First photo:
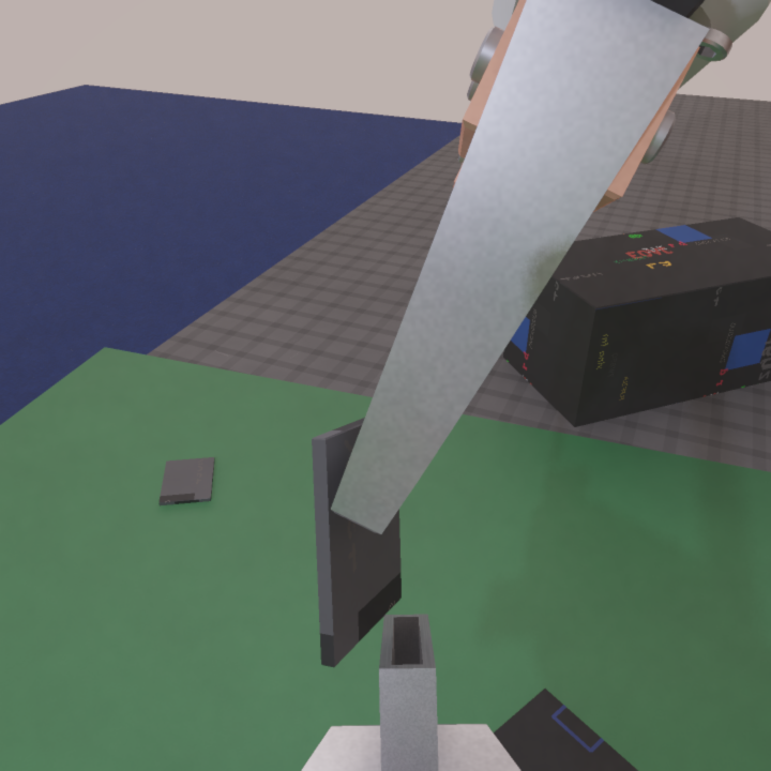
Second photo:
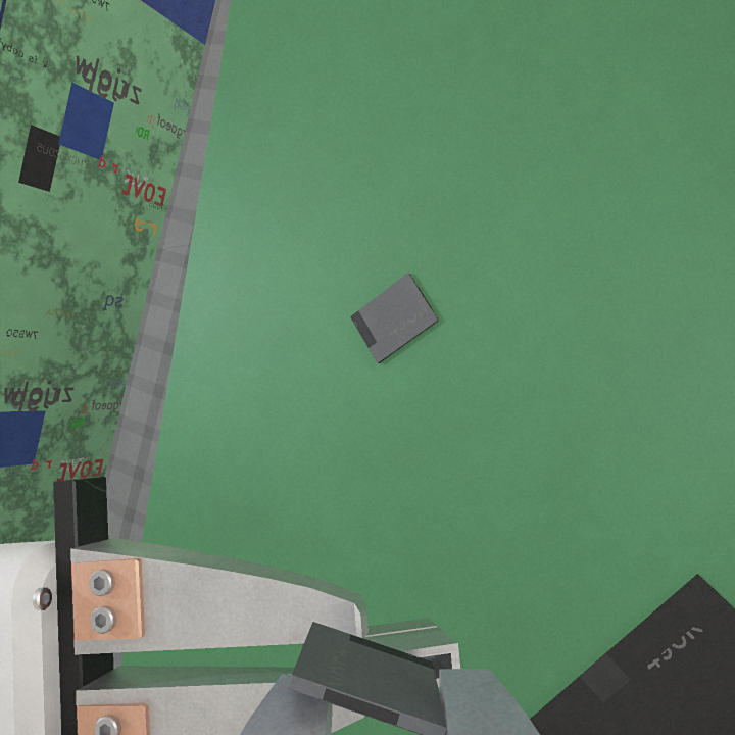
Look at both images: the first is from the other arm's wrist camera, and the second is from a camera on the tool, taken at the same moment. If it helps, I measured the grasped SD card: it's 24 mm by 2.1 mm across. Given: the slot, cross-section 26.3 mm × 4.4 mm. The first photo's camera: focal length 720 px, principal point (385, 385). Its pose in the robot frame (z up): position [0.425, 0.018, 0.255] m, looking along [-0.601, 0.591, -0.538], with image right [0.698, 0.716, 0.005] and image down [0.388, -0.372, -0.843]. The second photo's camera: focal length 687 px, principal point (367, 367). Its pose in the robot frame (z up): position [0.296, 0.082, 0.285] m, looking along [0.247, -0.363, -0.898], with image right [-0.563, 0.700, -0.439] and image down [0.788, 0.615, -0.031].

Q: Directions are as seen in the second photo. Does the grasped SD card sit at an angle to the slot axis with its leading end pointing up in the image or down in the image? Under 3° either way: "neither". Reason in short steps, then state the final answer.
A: Leading end at (370, 646)
30 mm back along its center line: (367, 703)
If it were straight, that would be at (406, 699)
The difference has a component of 3.3 px down in the image
At about 7.09 px/mm, that's 3.3 / 7.09 = 0.5 mm
Its rear end leans asin(0.5 / 30) = 1° that way, so its leading end points up in the image
So: neither
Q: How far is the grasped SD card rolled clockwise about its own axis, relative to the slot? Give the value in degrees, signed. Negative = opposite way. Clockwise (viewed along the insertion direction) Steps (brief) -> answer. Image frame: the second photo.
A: Across its leading end, its midline runs from (311, 626) to (430, 666)
Matched to the slot, that would run from (308, 651) to (432, 641)
So it's rolled about 23° clockwise
So: 23
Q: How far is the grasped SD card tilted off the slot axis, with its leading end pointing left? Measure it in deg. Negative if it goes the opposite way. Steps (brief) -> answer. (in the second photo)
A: Leading end at (370, 646)
30 mm back along its center line: (367, 703)
If it were straight, that would be at (406, 699)
The difference has a component of 38.7 px left
At about 6.58 px/mm, that's 38.7 / 6.58 = 5.9 mm
Its rear end leans asin(5.9 / 30) = 11° that way, so its leading end points right
So: -11
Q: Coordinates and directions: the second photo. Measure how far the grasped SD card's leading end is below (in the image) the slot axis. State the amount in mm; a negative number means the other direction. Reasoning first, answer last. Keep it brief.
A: Leading end at (370, 646), slot at (387, 674)
Gap along the axis ≈ 2.3 mm
Pushed straight in, it lands at (368, 643)
Its miss has a component of 31.9 px up in the image
Scale that way ≈ 5.37 px/mm
Offset = 31.9 / 5.37 = 5.9 mm
So: -5.9
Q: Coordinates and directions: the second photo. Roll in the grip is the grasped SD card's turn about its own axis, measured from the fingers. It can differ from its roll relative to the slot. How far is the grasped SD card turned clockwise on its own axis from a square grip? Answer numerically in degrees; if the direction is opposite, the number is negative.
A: 20
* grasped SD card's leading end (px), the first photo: (365, 629)
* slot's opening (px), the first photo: (406, 637)
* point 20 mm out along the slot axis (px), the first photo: (403, 508)
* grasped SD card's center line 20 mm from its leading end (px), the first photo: (361, 501)
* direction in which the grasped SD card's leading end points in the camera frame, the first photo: [0.03, 0.99, 0.13]
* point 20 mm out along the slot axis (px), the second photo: (412, 710)
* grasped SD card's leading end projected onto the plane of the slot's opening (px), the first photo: (365, 644)
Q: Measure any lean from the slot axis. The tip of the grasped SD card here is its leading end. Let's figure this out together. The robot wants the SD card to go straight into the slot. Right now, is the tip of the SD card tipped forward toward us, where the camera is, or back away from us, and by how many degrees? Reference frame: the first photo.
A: Back away from us, 11 degrees.
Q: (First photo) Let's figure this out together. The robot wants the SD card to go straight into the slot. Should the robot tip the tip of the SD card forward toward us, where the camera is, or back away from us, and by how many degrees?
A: Forward toward us, 11 degrees.
